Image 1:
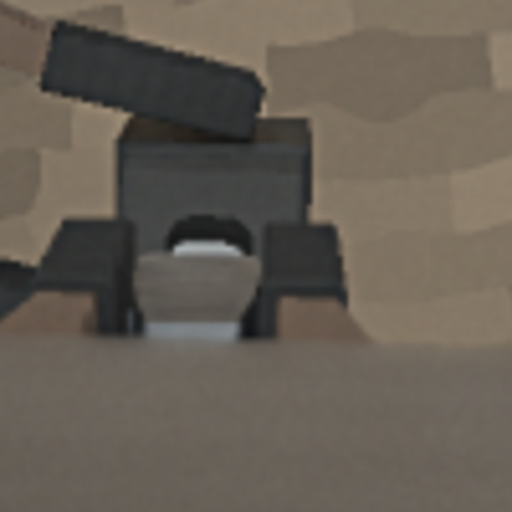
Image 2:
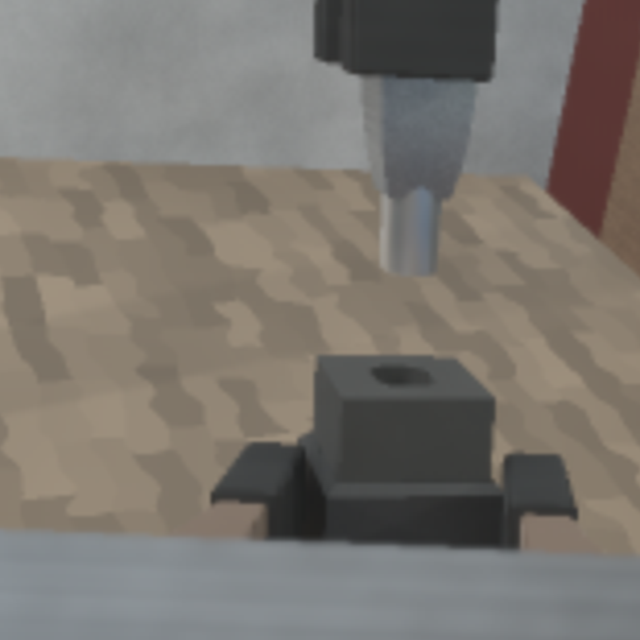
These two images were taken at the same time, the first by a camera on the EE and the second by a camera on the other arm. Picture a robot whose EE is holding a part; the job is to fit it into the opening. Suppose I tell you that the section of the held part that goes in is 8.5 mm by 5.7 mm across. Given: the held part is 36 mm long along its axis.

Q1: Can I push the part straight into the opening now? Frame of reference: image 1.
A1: Yes. It's lined up and straight, so slide it straight in.

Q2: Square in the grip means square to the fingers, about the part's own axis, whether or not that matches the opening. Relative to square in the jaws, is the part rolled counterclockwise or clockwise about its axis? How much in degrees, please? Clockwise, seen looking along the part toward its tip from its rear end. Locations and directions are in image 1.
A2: 0.0°
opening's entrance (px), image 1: (209, 246)
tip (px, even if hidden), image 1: (206, 270)
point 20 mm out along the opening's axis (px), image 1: (203, 287)
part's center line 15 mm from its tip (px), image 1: (200, 303)
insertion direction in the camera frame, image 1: [0.00, -0.21, 0.98]
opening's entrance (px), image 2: (402, 376)
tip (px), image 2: (407, 269)
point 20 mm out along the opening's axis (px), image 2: (412, 196)
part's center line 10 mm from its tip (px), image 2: (412, 177)
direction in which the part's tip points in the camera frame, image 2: [-0.07, 0.95, 0.30]
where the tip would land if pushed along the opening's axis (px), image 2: (402, 375)
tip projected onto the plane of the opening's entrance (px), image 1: (210, 246)
